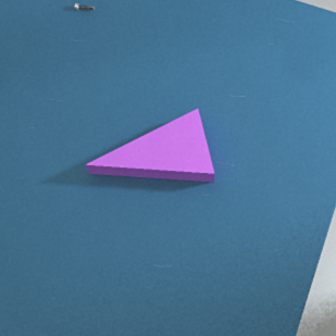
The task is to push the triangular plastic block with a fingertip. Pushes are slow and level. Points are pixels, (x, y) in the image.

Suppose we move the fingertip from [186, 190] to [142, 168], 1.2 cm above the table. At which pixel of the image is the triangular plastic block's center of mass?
[167, 152]

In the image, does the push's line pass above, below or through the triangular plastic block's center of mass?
Below it

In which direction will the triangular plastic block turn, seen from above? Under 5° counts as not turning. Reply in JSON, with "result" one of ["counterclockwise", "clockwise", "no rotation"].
{"result": "clockwise"}
